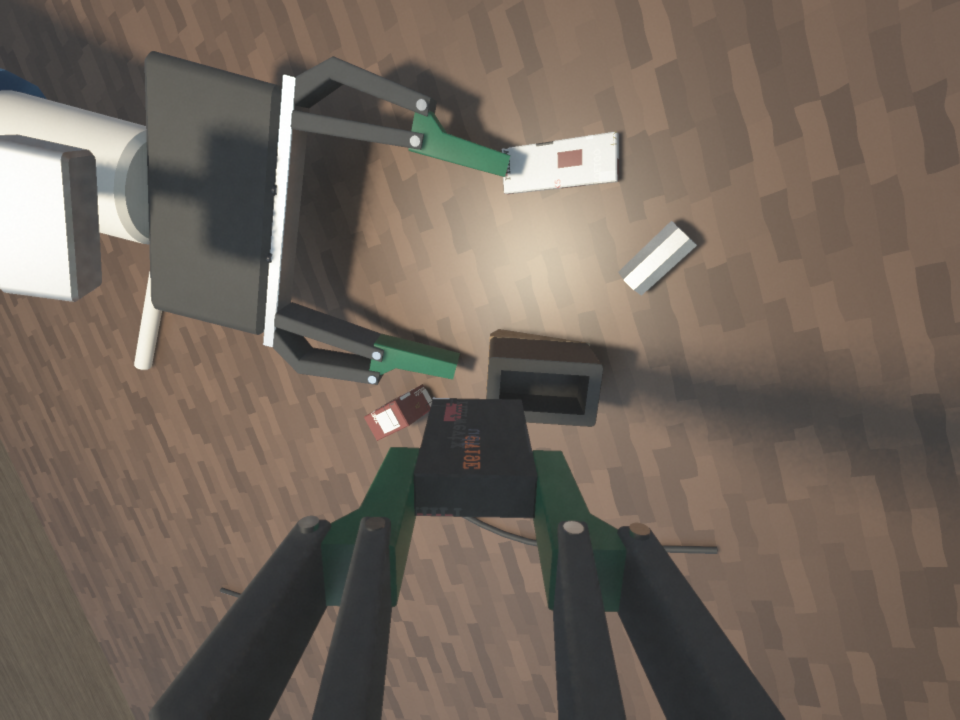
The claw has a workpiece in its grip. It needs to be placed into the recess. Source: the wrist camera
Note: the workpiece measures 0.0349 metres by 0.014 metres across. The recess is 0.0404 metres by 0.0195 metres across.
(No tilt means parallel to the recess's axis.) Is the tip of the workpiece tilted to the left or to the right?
The tip is tilted to the left.
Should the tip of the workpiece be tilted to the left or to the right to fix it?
The tip should be tilted to the right.
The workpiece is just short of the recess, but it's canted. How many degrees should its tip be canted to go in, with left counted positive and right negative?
-2°
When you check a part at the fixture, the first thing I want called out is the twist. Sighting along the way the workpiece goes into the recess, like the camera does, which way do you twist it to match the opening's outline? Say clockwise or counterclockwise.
clockwise
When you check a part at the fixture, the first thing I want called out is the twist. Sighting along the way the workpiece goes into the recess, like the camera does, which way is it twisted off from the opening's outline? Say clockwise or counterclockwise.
counterclockwise
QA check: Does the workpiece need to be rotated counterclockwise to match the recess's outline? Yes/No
No
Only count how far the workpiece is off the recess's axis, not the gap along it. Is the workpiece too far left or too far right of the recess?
left
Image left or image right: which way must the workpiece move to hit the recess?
Image right
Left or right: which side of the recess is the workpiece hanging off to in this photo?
left
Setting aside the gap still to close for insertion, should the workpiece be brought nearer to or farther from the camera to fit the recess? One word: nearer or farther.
farther
